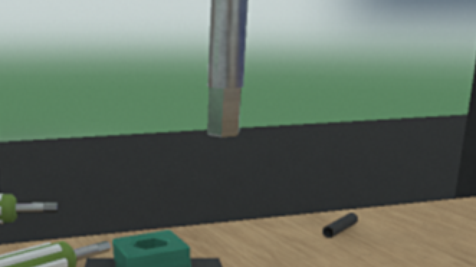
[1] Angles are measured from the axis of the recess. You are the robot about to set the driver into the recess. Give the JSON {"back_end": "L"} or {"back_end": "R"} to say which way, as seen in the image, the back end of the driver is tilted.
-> {"back_end": "R"}

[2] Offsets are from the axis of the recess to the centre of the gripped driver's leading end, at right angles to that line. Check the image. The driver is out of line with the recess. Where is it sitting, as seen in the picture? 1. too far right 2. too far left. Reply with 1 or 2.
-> 1

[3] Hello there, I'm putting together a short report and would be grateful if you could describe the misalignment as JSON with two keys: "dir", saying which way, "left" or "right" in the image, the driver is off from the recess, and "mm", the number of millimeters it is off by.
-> {"dir": "right", "mm": 16.5}

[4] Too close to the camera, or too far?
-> Too far.
